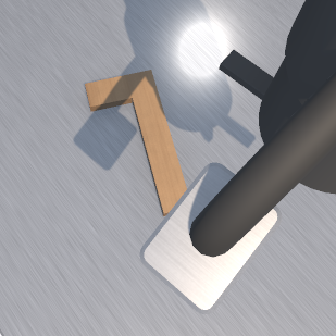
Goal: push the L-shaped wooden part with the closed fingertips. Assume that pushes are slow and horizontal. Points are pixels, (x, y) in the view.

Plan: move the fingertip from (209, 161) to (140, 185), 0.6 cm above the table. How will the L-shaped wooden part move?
It slides, and turns clockwise by about 25° (seen from above).
